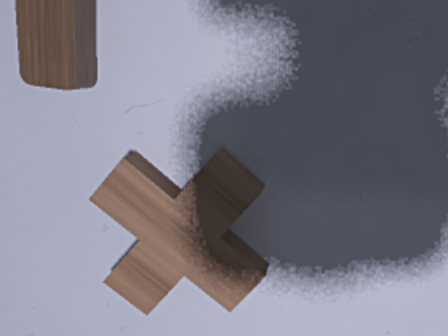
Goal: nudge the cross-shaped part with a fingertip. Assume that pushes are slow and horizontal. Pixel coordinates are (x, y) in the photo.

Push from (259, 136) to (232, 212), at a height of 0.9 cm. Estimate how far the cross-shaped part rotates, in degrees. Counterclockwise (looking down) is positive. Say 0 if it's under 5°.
-12

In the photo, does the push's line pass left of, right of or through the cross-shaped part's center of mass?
Right of it

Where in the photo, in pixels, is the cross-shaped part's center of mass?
(184, 233)

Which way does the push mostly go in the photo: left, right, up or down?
down
